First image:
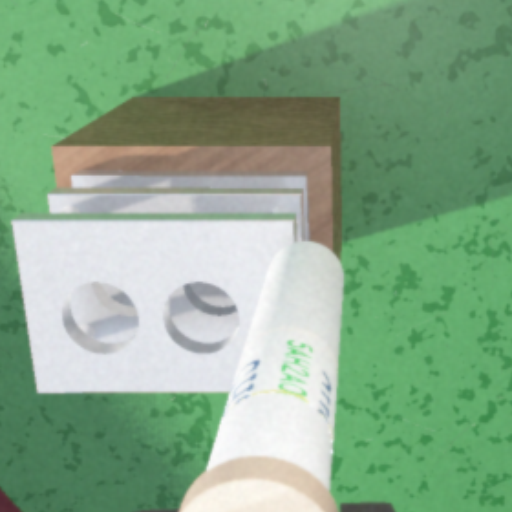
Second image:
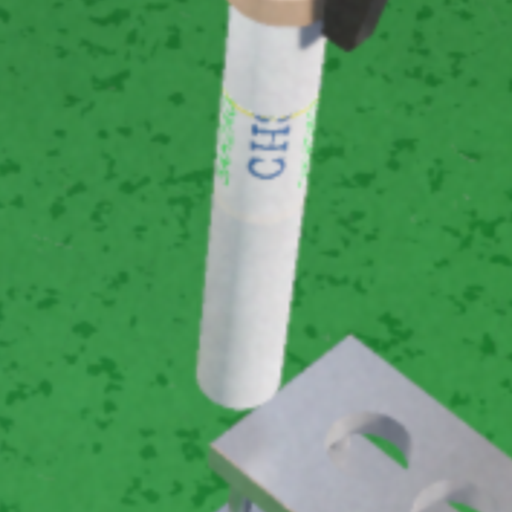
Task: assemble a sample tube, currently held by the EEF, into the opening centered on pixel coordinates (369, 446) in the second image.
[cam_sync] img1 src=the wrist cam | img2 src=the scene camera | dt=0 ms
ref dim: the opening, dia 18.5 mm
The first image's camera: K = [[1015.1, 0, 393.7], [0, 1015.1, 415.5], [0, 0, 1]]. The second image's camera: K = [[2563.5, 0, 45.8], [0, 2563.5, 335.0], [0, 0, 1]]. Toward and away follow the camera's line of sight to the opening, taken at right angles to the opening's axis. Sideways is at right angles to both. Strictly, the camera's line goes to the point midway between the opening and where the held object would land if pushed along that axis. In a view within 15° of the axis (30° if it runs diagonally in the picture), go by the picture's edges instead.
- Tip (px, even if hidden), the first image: [306, 276]
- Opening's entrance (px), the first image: [201, 318]
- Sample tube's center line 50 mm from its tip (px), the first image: [291, 354]
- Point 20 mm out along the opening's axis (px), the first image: [188, 347]
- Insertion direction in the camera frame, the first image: [-0.03, -0.41, 0.91]
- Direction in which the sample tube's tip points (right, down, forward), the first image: [-0.03, -0.41, 0.91]
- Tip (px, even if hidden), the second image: [237, 378]
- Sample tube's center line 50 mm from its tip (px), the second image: [255, 220]
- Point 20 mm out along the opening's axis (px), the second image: [380, 388]
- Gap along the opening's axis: 9.9 mm
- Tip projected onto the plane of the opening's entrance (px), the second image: [234, 407]
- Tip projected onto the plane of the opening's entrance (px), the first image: [308, 265]

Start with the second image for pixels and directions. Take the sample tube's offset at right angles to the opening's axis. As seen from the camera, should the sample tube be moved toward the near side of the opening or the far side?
near

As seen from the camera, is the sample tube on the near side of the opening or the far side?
far

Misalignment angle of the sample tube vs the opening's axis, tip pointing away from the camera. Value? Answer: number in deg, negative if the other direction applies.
0

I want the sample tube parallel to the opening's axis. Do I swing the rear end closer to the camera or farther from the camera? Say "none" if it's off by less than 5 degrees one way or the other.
none
